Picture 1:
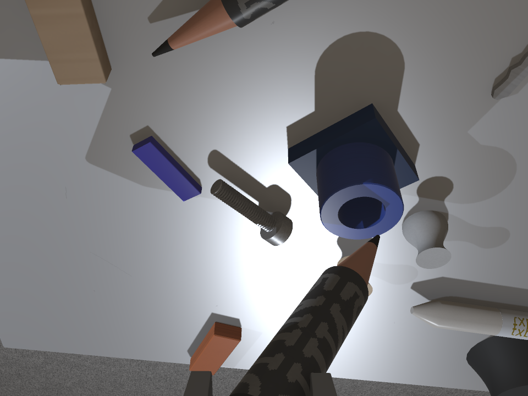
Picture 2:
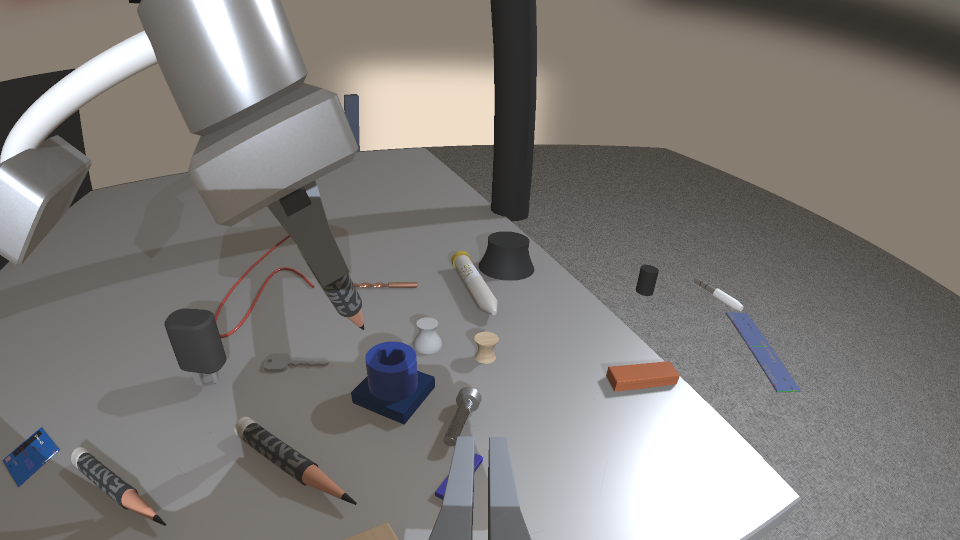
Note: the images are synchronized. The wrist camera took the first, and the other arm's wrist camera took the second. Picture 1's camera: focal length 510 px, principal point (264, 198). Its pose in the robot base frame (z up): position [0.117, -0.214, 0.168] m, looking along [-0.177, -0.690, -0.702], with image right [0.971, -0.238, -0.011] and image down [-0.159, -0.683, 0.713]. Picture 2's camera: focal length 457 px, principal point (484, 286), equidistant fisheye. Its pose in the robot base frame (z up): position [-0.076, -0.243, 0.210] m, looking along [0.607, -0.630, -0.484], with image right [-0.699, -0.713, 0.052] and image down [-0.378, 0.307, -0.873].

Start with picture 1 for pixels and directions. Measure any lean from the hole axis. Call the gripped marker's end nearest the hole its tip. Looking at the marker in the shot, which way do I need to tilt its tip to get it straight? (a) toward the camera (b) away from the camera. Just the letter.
a
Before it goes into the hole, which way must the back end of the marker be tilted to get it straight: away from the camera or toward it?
The back end must be tilted 27° away from the camera.
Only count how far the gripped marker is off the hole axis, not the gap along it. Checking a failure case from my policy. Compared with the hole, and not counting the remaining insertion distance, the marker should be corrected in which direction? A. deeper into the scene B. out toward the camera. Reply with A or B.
A
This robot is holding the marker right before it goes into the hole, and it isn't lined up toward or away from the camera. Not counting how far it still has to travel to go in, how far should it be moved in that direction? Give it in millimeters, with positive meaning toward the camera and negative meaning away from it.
-15.1 mm
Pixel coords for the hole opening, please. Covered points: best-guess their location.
(361, 213)
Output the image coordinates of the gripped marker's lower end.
(378, 236)
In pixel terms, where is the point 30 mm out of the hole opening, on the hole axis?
(372, 276)
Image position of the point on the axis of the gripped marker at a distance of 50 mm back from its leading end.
(321, 322)
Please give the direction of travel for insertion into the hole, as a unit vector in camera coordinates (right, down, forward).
[0.01, -0.71, 0.70]
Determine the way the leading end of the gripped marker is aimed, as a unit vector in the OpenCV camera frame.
[0.47, -0.37, 0.80]
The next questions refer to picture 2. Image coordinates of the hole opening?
(390, 356)
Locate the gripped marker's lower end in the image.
(363, 329)
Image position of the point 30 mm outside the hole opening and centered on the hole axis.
(387, 315)
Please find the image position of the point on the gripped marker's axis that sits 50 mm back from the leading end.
(340, 290)
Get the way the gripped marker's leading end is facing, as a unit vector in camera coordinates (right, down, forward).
[-0.01, 0.46, 0.89]
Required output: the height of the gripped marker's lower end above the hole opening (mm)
25.1 mm
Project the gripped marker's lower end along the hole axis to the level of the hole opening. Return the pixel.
(367, 362)
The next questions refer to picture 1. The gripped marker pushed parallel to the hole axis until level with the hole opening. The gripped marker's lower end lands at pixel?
(368, 184)
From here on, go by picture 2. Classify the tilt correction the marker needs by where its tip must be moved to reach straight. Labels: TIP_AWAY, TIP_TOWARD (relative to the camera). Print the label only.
TIP_TOWARD
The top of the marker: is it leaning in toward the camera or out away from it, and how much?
In toward the camera, 32 degrees
